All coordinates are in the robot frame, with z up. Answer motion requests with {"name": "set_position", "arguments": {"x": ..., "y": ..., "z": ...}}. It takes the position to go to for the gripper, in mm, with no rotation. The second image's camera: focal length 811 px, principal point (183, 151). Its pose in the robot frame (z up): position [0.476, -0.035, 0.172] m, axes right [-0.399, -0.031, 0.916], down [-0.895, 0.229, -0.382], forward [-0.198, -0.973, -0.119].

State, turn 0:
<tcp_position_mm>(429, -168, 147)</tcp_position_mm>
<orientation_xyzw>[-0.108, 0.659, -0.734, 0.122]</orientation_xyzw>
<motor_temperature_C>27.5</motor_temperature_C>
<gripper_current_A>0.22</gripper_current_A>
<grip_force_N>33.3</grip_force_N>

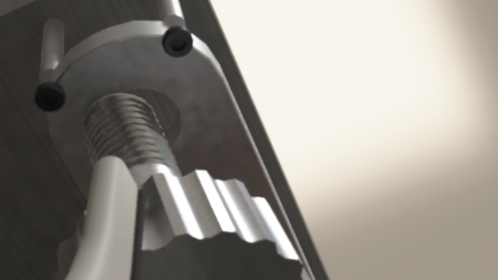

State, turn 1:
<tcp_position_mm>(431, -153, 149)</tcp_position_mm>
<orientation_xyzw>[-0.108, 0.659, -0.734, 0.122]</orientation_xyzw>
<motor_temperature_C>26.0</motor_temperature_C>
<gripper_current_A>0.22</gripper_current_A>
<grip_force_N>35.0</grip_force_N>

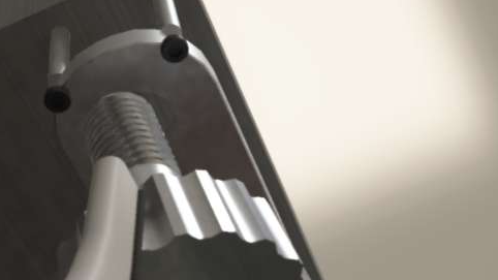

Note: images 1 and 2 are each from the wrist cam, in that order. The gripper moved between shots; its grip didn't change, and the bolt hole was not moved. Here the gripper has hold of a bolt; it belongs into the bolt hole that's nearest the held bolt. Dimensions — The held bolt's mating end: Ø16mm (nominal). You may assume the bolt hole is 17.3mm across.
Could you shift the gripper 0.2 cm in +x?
{"name": "set_position", "arguments": {"x": 433, "y": -153, "z": 149}}
